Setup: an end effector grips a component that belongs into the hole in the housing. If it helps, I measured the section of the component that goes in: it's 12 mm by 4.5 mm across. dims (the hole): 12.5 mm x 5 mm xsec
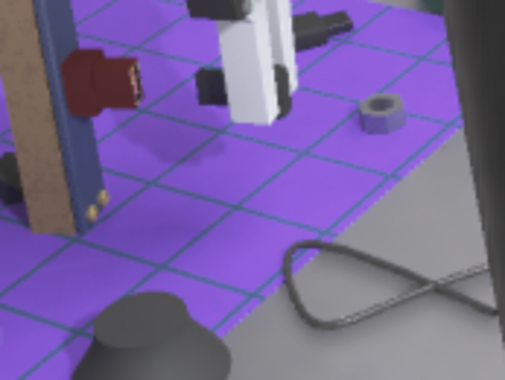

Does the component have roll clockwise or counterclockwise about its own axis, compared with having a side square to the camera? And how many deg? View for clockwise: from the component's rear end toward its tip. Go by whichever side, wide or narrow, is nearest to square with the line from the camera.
Hard to tell from this view: somewhere between 23 degrees counterclockwise and 61 degrees counterclockwise. A closer look or another angle would help.
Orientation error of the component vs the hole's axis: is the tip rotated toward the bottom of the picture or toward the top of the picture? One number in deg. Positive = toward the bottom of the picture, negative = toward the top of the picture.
-3
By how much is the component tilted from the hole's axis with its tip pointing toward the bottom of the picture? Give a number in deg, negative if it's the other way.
-3
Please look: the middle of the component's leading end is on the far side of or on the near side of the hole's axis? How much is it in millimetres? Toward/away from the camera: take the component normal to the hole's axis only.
Unclear from this view: probably between 5.0 mm to the near side and 5.0 mm to the far side. I'd look again from closer, or from another side.
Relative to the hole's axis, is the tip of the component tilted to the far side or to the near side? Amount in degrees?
far side, 2 degrees
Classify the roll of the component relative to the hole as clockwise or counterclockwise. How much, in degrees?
Can't tell exactly from this view: probably between 28 degrees clockwise and 10 degrees counterclockwise. A closer look or another angle would help.
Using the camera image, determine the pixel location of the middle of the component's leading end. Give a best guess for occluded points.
[198, 86]
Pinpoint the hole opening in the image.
[136, 83]
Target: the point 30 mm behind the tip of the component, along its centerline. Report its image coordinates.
[282, 92]
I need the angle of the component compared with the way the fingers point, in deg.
90 degrees
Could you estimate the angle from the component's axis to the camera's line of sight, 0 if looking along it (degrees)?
67 degrees
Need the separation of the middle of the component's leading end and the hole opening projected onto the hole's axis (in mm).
22.5 mm
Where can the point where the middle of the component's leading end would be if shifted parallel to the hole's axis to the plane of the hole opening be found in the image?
[135, 84]
